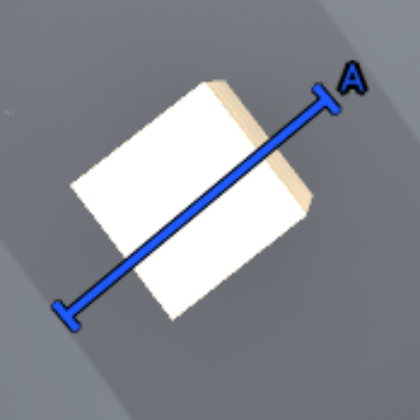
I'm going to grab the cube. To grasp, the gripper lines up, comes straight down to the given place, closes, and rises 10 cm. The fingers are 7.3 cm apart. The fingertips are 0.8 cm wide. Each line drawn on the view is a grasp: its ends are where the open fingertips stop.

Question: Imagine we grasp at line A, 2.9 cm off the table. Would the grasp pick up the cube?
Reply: Yes
